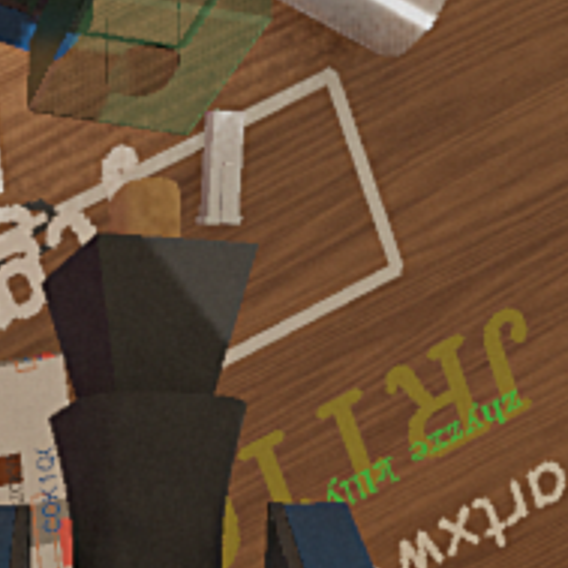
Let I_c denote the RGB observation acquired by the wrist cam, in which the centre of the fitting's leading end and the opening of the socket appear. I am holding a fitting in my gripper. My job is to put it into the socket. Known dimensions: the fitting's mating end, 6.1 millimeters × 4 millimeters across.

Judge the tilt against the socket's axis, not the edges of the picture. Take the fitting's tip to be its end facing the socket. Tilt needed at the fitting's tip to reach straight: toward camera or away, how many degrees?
Away, 11°
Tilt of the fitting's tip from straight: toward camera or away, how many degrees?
Toward, 11°
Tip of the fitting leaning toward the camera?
Yes
